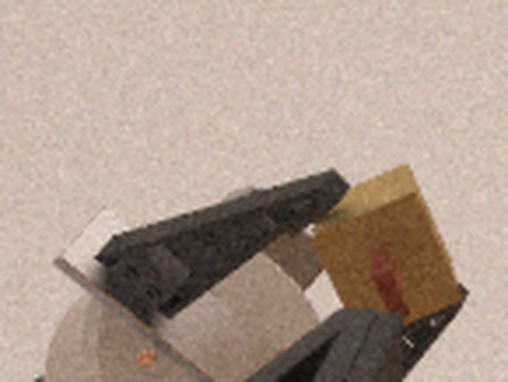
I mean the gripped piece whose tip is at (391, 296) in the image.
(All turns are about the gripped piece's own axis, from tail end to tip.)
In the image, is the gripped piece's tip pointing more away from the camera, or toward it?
toward
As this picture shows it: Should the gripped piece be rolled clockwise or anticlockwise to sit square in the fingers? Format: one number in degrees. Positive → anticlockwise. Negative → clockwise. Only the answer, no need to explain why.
23
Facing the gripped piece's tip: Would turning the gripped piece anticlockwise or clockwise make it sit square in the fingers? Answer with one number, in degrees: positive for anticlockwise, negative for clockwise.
23
